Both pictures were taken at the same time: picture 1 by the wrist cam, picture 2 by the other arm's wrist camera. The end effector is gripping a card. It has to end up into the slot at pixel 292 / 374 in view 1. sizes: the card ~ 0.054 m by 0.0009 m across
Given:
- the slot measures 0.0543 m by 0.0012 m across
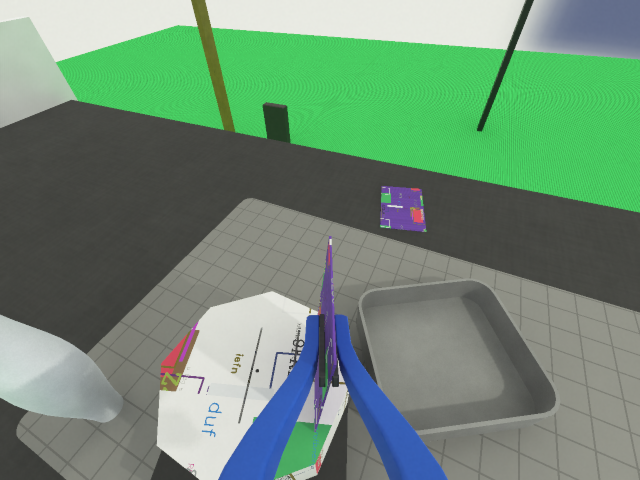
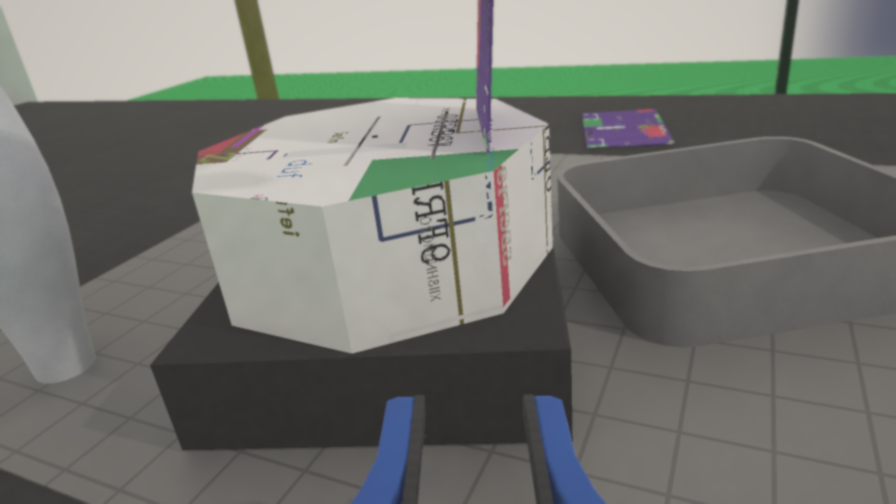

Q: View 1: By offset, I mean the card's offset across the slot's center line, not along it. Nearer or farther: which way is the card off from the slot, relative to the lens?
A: Nearer
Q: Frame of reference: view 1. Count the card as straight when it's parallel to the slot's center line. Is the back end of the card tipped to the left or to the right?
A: right
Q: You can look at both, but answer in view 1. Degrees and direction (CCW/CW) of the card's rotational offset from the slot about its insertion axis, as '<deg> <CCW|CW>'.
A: 5 CCW
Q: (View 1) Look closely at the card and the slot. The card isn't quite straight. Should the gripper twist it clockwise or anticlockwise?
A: clockwise
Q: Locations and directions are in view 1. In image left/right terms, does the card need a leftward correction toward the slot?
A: Yes
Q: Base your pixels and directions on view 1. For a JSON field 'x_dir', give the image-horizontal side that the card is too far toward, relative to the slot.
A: right
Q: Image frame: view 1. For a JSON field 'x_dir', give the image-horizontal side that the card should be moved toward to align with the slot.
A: left
